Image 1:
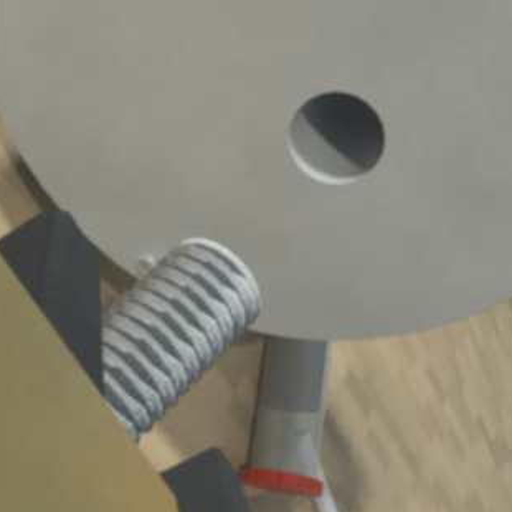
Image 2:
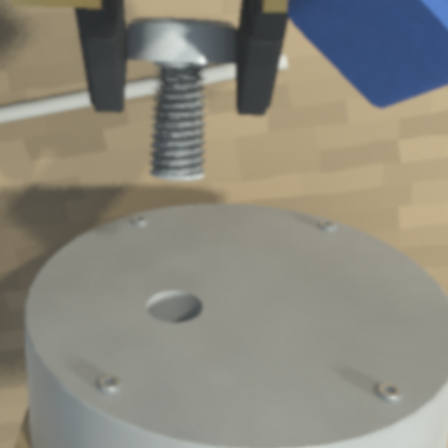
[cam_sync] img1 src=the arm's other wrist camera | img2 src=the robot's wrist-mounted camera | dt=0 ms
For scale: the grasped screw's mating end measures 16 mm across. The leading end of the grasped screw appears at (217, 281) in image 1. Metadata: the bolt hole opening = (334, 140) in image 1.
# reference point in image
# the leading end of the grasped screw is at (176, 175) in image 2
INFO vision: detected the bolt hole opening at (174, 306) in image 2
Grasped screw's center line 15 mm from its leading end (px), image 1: (150, 347)
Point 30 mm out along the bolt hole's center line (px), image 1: (265, 239)
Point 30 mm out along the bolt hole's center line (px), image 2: (176, 211)
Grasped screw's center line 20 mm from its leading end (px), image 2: (179, 103)
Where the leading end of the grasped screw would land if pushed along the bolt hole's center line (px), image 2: (174, 298)
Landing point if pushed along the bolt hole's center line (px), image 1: (313, 148)

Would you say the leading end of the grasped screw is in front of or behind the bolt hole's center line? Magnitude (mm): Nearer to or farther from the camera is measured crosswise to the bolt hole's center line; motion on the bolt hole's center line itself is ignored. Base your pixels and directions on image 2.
Behind, 4 mm

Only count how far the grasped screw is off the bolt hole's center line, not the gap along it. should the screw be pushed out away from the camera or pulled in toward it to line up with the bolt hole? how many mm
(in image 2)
pulled in toward the camera, 4 mm

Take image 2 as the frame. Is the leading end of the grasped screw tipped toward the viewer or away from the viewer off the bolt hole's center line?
Toward

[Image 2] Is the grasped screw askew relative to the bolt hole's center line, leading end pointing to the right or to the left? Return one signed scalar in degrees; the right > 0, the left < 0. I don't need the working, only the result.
-1

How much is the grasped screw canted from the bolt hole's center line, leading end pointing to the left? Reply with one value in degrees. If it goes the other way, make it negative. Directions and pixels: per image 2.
1

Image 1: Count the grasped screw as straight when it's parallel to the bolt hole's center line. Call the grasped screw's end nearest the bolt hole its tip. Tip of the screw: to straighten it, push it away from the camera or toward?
Away
